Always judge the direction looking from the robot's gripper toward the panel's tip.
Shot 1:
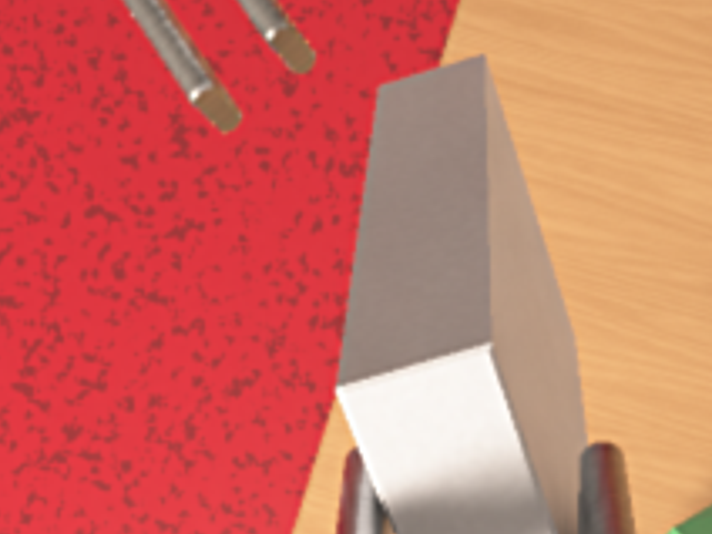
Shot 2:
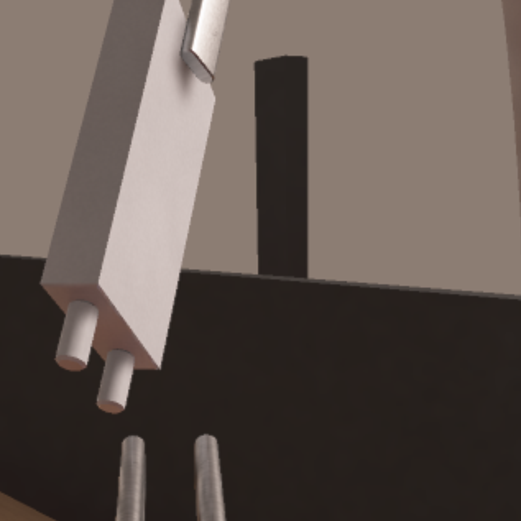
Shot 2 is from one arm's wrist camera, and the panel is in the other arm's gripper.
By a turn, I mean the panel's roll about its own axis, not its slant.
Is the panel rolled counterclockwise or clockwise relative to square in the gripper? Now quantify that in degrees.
Counterclockwise, 17°

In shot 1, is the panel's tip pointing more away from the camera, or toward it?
Away

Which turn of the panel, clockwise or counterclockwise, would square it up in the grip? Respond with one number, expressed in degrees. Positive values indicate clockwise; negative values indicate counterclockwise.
17
